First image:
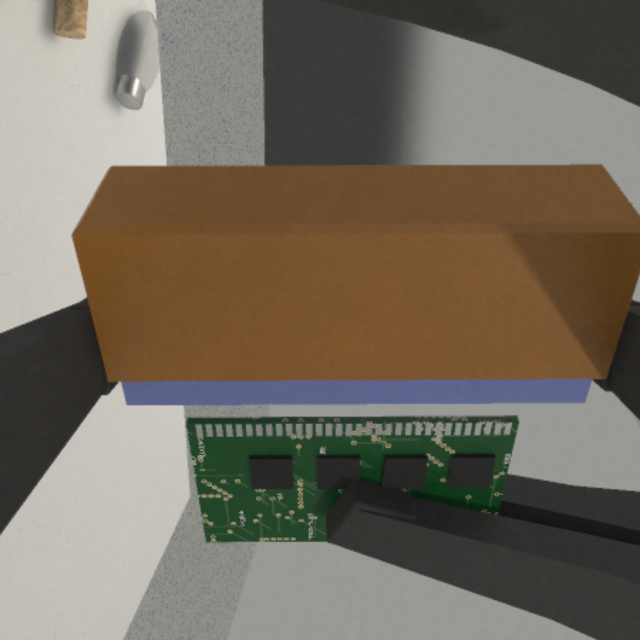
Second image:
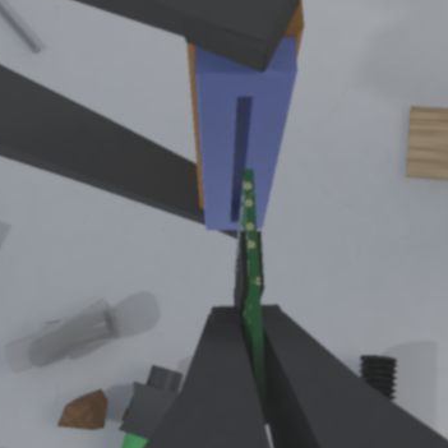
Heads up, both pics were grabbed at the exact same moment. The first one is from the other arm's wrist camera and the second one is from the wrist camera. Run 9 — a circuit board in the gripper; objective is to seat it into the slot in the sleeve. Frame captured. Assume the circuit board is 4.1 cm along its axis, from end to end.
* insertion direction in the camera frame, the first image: [0.00, -0.84, -0.54]
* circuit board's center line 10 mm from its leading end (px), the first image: (351, 451)
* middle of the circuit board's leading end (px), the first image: (352, 419)
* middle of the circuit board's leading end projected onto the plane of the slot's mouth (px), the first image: (354, 370)
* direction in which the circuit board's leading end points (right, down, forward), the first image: [0.00, -0.84, -0.54]
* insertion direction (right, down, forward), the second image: [-0.04, -0.95, 0.31]
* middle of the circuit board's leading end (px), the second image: (241, 230)
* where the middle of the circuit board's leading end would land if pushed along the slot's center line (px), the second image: (238, 174)
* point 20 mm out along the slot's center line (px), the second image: (243, 258)
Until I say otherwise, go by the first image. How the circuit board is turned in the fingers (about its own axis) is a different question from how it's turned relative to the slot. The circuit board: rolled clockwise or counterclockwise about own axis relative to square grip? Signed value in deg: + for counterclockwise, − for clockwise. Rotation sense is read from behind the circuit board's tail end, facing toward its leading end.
0
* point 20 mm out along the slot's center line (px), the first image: (352, 440)
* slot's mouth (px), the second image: (238, 174)
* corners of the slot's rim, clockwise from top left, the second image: (237, 96), (253, 96), (240, 222), (230, 222)
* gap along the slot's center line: 13.5 mm
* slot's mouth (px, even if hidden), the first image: (354, 370)
